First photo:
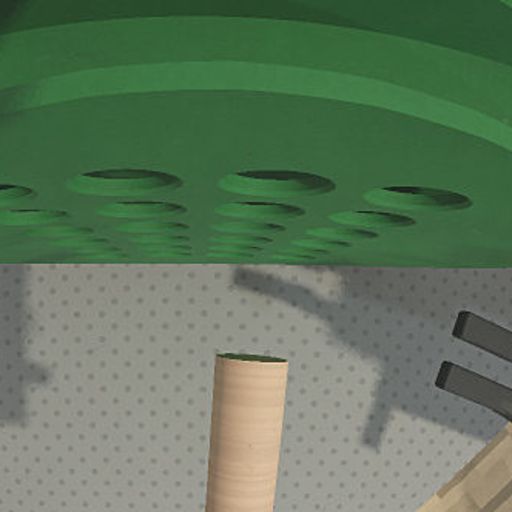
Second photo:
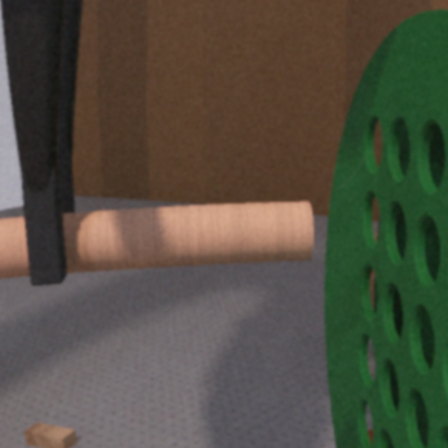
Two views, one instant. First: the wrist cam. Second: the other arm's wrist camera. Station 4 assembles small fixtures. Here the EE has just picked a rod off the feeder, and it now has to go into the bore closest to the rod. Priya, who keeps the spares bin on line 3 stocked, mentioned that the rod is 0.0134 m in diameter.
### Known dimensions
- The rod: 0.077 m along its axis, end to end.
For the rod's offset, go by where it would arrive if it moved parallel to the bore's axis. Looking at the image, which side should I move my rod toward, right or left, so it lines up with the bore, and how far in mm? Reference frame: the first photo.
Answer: Right, 1.1 mm
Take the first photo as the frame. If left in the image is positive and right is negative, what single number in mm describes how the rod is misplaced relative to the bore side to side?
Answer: +1.1 mm
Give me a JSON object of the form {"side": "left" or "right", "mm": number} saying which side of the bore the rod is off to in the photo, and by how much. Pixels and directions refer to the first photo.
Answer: {"side": "left", "mm": 1.1}
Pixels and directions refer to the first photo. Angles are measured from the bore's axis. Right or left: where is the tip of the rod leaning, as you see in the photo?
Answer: right
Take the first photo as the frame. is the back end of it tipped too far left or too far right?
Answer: left
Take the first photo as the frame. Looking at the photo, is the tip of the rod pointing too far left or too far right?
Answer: It's pointing too far right.
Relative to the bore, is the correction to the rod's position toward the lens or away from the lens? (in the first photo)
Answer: Away from the lens
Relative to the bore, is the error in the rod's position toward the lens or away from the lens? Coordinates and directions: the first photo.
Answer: Toward the lens
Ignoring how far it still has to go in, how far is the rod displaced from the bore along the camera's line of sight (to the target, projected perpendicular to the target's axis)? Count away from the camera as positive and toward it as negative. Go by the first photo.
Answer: -5.3 mm
